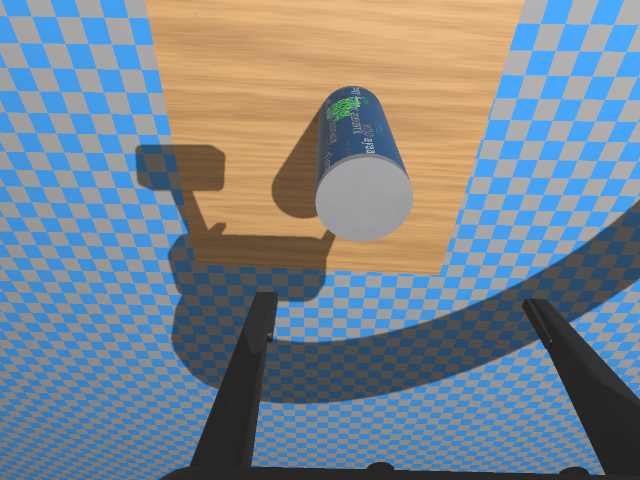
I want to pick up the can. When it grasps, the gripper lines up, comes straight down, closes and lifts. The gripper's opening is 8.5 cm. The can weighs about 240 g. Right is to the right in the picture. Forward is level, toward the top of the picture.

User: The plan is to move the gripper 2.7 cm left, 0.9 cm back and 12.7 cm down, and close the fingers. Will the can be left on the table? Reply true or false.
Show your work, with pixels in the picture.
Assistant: Open fingertips: (257, 162) and (392, 165)
Their height above the table: 9.2 cm
Way in: a finger hits the can at (404, 197).
Answer: true

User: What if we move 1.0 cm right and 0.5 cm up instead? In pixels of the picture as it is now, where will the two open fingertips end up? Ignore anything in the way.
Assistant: (307, 306) and (559, 312)

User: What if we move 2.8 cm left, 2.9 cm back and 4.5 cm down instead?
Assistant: (235, 271) and (409, 276)
